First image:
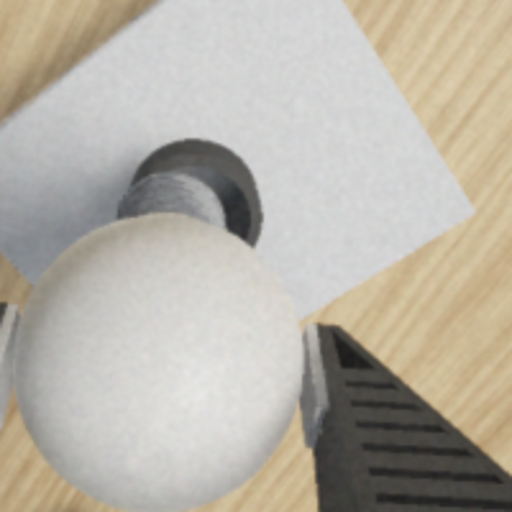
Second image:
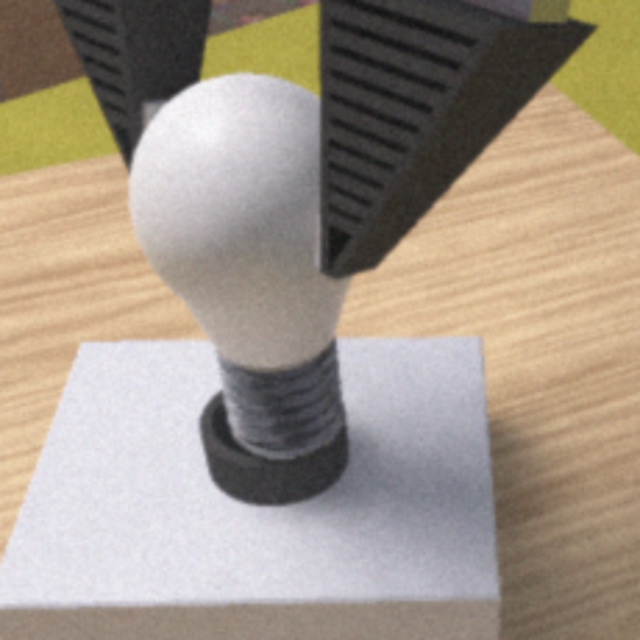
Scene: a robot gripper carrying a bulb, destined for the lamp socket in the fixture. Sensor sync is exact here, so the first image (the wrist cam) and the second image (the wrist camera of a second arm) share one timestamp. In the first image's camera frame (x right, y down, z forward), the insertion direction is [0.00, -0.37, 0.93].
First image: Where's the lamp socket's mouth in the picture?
[193, 220]
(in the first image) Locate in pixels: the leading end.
[171, 220]
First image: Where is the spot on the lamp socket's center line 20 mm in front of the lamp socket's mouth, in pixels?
[193, 258]
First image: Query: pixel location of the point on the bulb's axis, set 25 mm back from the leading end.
[167, 269]
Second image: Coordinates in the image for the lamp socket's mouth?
[272, 416]
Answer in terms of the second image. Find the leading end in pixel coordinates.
[287, 422]
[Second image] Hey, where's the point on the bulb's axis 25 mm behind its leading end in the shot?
[274, 332]
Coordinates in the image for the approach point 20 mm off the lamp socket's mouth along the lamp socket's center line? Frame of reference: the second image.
[261, 345]
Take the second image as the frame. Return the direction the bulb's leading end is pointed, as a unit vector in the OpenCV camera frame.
[0.00, 0.69, 0.72]
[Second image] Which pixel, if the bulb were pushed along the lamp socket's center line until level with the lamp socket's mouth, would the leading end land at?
[288, 426]
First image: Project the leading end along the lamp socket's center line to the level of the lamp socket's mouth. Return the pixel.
[171, 218]
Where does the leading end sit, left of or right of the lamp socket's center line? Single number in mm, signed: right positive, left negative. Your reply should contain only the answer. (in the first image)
-5.3
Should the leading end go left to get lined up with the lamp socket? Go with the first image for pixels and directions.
no
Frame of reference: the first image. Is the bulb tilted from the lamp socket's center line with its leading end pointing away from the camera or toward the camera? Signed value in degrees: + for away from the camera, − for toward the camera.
0
